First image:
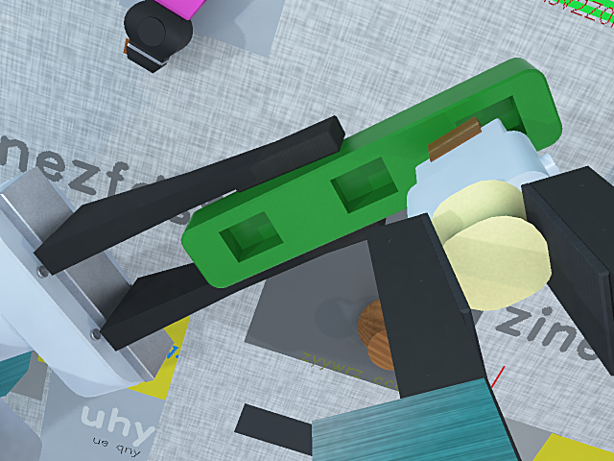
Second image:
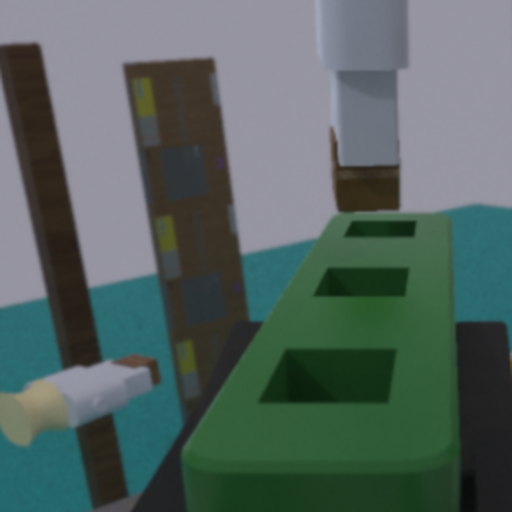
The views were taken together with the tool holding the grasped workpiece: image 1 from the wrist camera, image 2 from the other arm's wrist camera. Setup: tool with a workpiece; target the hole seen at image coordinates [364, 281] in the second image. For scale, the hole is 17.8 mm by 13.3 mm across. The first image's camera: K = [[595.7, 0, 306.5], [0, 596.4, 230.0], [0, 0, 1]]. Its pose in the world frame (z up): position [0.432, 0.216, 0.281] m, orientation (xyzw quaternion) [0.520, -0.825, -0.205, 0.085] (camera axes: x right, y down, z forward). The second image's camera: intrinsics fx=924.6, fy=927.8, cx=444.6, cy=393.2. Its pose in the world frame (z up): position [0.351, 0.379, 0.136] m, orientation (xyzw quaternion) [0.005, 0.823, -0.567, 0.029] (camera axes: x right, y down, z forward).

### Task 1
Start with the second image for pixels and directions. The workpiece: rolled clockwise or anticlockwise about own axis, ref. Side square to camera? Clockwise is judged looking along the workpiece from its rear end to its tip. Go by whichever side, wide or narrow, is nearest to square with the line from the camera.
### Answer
Anticlockwise

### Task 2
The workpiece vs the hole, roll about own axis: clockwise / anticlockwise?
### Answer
Anticlockwise

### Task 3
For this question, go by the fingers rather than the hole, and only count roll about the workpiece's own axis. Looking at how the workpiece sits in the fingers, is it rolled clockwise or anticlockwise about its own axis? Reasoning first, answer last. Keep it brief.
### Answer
Across its tip, its midline runs from (336, 202) to (394, 200)
Square in the fingers, that would run from (337, 200) to (393, 202)
So it's rolled about 19° anticlockwise
Answer: Anticlockwise

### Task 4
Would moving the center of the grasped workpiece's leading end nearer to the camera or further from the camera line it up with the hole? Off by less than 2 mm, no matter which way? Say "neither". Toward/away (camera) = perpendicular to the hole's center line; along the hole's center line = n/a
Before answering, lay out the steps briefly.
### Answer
The second image: tip at (365, 201), hole at (364, 281)
The first image: tip at (460, 144), hole at (364, 186)
Let g be the gap along the axis, d the offset away from the second image's camera, and s the offset to the right in the second image
s ≈ 0.7 mm
In the second image it looks 14.4 mm out along the axis: 0.97 g + 0.24 d = 14.4
In the first image it looks 29.1 mm across the axis (right is positive): 0.9 d + 0.43 s = 29.1
Solving: g = 6.9 mm, d = 32.0 mm
Answer: Nearer

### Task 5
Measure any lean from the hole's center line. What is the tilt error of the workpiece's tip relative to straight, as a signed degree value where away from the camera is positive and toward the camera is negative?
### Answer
+5°

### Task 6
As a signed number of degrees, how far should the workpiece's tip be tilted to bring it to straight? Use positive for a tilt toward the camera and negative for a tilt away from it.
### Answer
+5°

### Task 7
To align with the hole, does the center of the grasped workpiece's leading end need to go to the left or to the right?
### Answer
Left

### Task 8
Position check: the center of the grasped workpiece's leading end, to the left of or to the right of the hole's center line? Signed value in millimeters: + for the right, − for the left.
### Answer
0.7

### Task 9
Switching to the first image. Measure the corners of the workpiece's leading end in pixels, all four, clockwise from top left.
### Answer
(429, 144), (474, 116), (492, 144), (447, 171)

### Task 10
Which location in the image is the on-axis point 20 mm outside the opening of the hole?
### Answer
(366, 214)

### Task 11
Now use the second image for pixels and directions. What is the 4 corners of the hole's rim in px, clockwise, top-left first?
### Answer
(327, 267), (409, 267), (405, 296), (312, 296)

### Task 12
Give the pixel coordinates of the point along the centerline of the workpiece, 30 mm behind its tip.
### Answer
(359, 24)

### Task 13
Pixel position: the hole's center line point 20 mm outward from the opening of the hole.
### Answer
(359, 145)

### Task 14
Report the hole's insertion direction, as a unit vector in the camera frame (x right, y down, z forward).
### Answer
[0.00, 0.93, 0.36]

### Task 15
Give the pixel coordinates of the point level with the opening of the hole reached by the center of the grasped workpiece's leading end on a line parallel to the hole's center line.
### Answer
(366, 239)

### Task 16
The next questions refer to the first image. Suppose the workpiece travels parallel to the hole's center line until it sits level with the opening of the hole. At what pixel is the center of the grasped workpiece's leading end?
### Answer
(456, 136)
